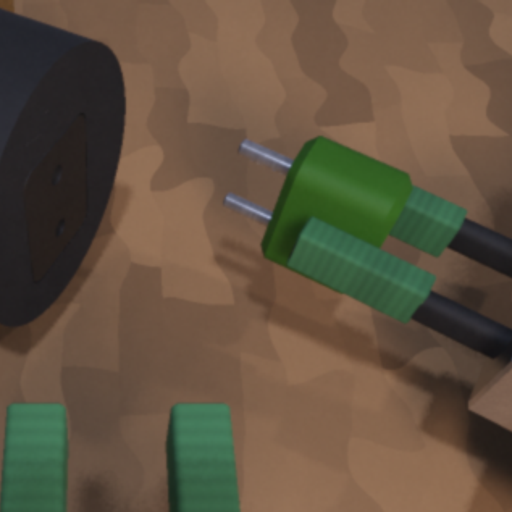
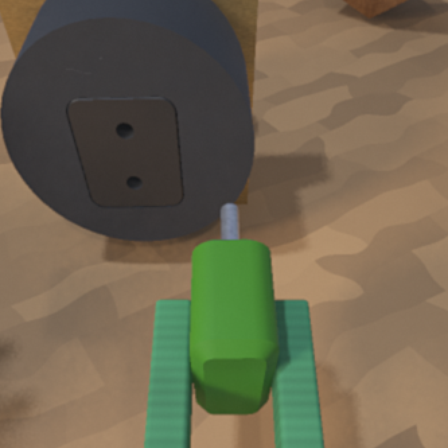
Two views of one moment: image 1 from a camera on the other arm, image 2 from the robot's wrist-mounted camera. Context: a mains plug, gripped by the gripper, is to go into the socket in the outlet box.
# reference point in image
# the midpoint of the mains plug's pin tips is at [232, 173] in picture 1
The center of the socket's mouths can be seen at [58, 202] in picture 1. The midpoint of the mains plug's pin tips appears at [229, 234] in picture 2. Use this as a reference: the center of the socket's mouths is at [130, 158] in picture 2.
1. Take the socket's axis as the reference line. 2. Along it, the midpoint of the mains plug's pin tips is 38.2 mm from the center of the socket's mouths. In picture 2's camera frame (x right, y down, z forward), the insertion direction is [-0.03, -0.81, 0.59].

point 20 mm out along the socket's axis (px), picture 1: [123, 228]
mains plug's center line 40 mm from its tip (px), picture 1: [367, 234]
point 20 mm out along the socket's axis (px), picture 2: [124, 200]
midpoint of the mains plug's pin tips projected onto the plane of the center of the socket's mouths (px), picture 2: [224, 148]
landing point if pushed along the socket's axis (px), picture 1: [110, 128]

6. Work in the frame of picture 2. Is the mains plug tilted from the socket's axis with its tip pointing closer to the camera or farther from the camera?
closer

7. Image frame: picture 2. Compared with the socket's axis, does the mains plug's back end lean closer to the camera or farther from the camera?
farther

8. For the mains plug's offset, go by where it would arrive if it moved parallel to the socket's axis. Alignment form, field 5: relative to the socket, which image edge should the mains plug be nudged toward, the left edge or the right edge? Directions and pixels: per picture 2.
Left edge

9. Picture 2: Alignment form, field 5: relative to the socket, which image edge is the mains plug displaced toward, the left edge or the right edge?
Right edge

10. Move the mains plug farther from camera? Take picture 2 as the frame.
Yes

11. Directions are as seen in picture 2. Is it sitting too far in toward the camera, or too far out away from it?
Too far in toward the camera

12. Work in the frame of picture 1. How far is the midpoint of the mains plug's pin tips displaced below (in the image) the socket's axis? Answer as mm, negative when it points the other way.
-23.2

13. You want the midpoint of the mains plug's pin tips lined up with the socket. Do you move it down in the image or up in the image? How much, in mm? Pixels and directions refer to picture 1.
down, 23.2 mm

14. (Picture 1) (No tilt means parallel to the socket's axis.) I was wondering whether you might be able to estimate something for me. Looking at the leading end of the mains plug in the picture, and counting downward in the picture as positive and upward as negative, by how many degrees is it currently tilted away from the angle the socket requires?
-3.8°
